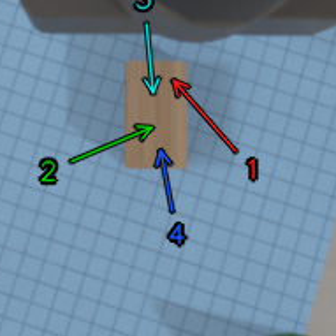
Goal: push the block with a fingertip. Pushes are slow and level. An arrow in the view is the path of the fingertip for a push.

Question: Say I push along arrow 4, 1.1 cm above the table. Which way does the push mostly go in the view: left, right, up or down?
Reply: up

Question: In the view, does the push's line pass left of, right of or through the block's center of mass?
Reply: Through it

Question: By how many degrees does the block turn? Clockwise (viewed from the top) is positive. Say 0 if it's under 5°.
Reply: 0
